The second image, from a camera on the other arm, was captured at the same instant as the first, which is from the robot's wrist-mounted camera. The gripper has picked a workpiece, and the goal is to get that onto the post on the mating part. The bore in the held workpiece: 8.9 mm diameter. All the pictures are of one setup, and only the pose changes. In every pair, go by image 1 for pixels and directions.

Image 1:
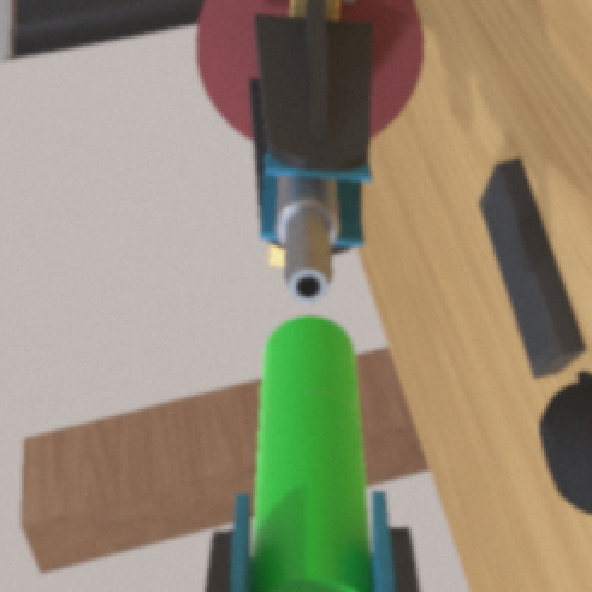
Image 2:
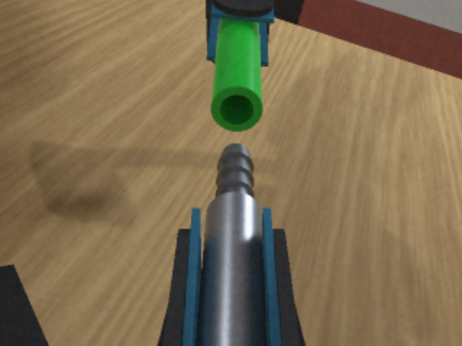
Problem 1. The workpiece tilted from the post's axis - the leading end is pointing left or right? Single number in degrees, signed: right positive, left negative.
0
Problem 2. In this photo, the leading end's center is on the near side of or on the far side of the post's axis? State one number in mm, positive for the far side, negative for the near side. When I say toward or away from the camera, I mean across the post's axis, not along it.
0.0
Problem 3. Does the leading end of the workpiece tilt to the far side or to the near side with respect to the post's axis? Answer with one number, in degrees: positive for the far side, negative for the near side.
0
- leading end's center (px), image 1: (309, 355)

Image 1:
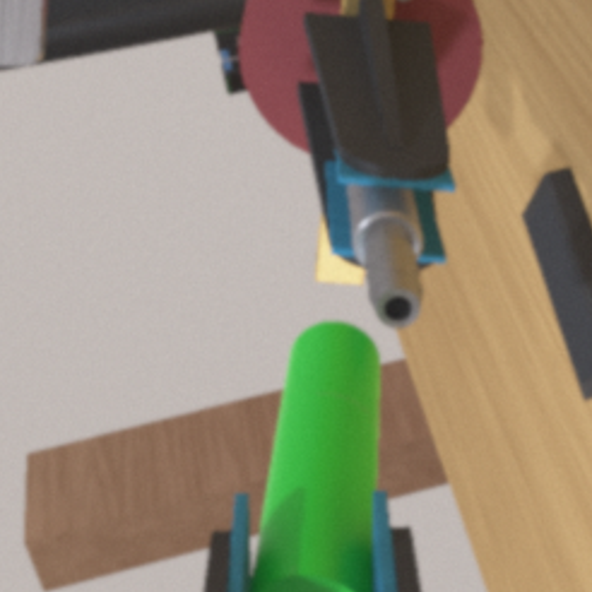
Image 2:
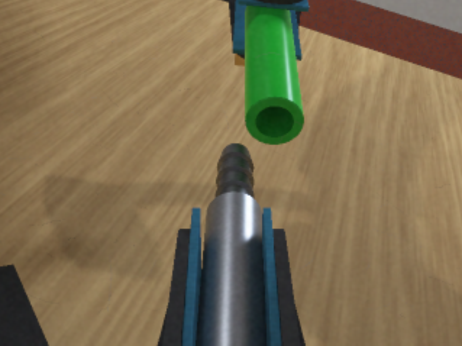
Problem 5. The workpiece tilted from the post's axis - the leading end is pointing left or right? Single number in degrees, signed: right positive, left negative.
+5
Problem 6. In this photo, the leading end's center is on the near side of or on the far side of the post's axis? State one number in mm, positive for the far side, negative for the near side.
+7.3
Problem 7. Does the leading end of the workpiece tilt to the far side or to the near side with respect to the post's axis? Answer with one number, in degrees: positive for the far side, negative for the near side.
+1
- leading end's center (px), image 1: (335, 361)
